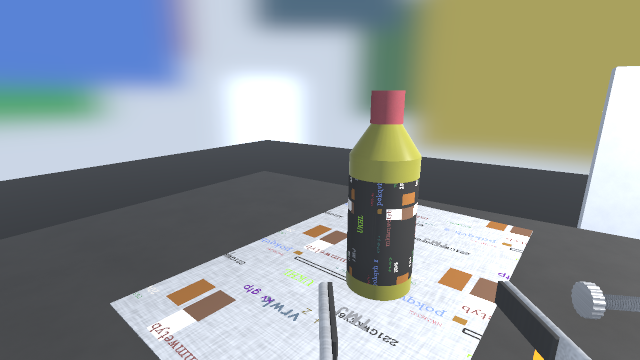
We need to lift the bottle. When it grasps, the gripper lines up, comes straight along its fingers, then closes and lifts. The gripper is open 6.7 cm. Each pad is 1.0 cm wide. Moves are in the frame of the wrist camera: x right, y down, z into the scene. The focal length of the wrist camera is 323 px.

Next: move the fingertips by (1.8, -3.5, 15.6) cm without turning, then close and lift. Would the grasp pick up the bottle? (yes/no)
yes

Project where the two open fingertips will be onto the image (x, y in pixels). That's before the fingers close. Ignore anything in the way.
(345, 191) and (420, 191)

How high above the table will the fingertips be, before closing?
9.4 cm

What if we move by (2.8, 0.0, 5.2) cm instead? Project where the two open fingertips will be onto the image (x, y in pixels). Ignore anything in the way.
(378, 260) and (495, 259)

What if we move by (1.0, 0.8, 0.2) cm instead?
(356, 310) and (516, 309)
